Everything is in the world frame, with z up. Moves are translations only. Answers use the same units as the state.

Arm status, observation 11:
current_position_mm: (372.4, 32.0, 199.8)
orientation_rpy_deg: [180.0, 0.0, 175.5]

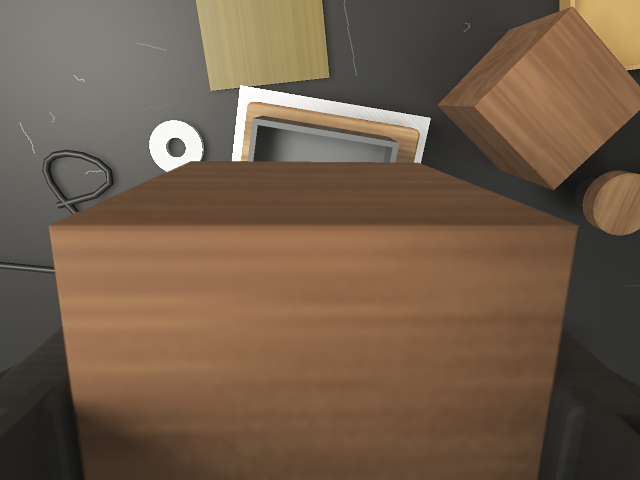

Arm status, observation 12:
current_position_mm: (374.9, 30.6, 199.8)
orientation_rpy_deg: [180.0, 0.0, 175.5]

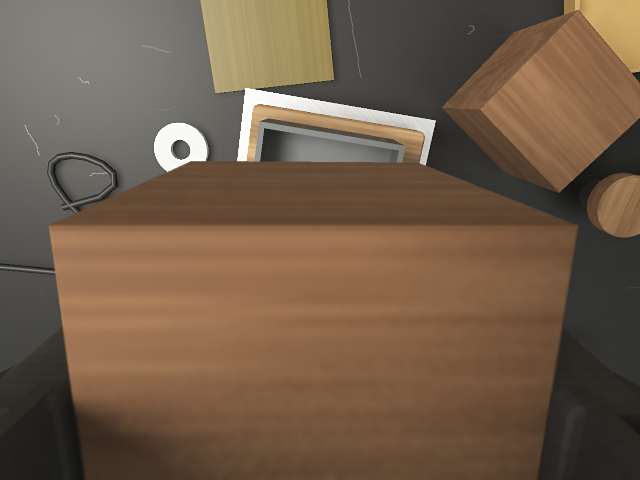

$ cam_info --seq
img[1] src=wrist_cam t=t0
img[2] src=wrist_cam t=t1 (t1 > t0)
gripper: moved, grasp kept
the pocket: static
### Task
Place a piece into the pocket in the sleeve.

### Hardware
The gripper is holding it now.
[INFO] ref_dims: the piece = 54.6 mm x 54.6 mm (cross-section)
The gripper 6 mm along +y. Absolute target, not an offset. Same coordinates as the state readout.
(374.9, 36.6, 199.8)
